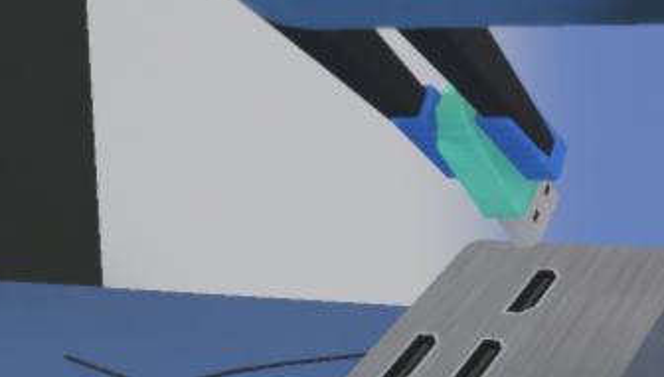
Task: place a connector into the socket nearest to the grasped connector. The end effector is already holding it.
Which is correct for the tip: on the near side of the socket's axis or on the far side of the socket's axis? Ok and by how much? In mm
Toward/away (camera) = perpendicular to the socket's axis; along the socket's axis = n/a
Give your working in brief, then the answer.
Tip at (540, 218), socket at (534, 290)
Gap along the axis ≈ 16.4 mm
Pushed straight in, it lands at (559, 293)
Its miss has a component of 8.9 px to the near side
Scale that way ≈ 2.73 px/mm
Offset = 8.9 / 2.73 = 3.3 mm
Final answer: Near side, 3.3 mm
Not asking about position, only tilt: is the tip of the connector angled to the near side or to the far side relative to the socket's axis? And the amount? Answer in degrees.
Far side, 15 degrees
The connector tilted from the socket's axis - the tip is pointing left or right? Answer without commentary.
Right
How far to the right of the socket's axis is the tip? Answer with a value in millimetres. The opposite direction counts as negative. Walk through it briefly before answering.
Tip at (540, 218), socket at (534, 290)
Gap along the axis ≈ 16.4 mm
Pushed straight in, it lands at (559, 293)
Its miss has a component of 23.9 px right
Scale that way ≈ 5.35 px/mm
Offset = 23.9 / 5.35 = 4.5 mm
Final answer: 4.5
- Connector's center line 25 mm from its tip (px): (479, 120)
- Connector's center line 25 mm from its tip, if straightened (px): (506, 90)
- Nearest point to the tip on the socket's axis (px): (513, 216)
